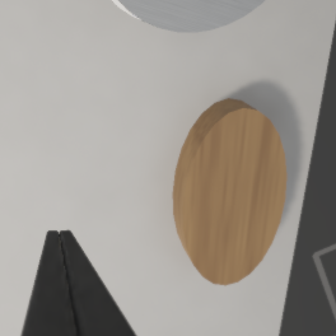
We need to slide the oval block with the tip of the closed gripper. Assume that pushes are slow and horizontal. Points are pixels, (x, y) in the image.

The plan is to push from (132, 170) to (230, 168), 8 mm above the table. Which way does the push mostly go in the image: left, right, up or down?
right

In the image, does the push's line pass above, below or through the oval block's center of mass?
Above it

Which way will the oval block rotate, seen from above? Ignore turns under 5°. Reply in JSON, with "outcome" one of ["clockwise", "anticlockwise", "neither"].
{"outcome": "clockwise"}
